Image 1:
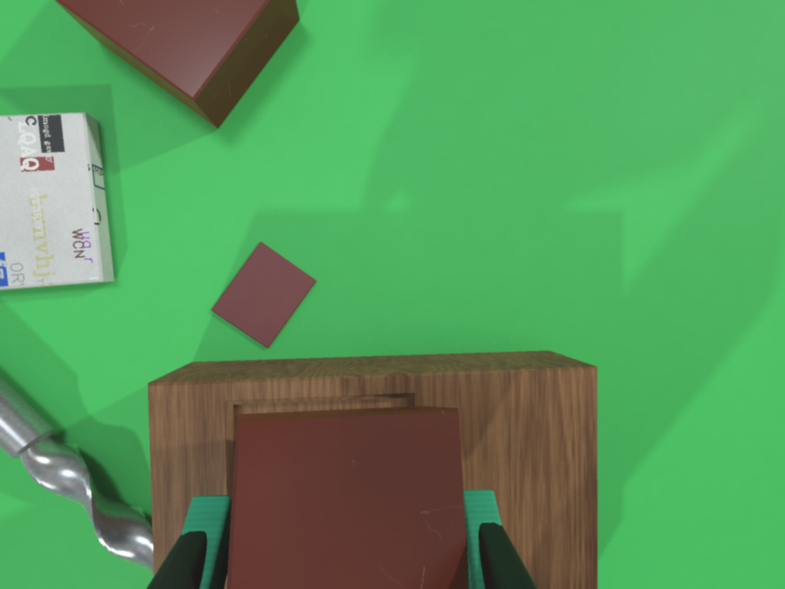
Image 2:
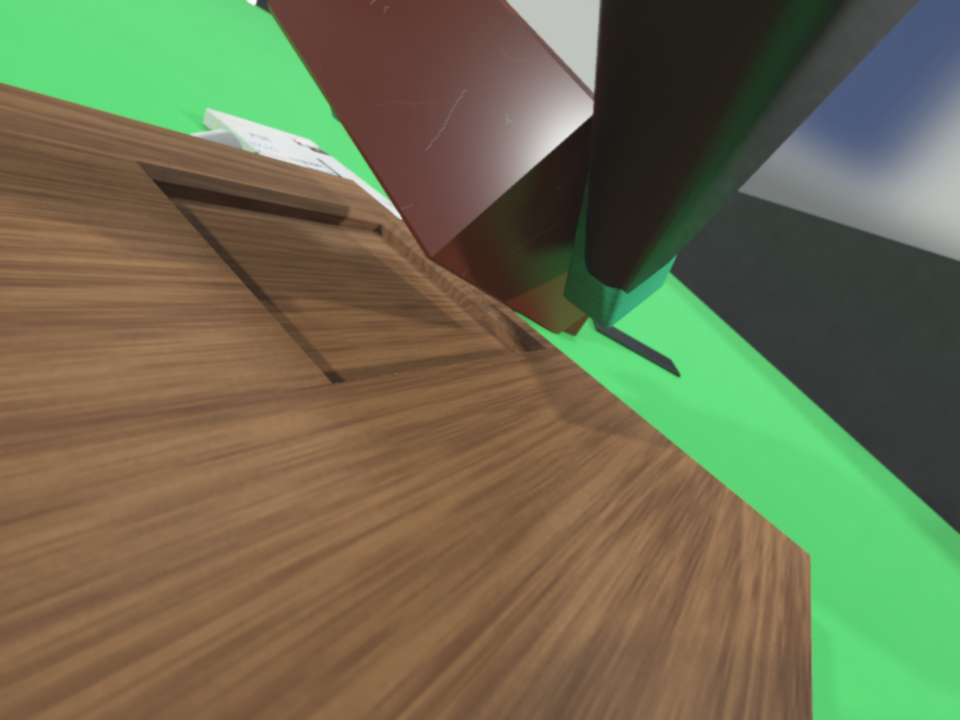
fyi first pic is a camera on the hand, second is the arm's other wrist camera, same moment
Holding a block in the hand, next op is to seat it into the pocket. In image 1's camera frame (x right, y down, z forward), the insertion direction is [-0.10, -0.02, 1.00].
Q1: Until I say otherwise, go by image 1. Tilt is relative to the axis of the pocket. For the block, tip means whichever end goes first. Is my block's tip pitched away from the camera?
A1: Yes.

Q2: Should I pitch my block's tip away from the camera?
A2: No.

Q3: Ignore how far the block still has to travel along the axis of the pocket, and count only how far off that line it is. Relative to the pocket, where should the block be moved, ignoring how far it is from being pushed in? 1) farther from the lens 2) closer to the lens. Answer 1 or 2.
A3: 1

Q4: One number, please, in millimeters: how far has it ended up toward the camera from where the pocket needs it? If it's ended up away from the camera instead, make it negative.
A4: +3 mm

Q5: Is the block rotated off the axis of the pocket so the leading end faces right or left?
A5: Left

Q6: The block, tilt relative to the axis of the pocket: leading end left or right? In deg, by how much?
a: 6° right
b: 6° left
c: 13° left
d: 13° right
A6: c

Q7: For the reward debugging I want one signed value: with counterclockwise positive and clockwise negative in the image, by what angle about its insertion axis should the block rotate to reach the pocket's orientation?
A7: 3°

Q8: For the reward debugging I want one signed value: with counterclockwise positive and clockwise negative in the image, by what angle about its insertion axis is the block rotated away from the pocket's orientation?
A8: -3°
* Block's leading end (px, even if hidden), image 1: (335, 510)
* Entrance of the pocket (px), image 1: (323, 489)
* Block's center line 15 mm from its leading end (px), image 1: (352, 530)
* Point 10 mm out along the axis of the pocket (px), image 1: (320, 510)
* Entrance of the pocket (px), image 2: (368, 267)
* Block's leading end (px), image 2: (434, 199)
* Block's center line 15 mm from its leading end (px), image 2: (511, 127)
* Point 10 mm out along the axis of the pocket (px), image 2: (393, 211)
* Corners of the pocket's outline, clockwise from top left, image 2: (152, 168), (384, 217), (536, 344), (336, 372)
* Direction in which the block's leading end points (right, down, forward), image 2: [-0.76, 0.59, 0.27]
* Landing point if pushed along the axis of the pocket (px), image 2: (394, 281)
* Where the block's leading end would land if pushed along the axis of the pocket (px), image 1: (338, 479)
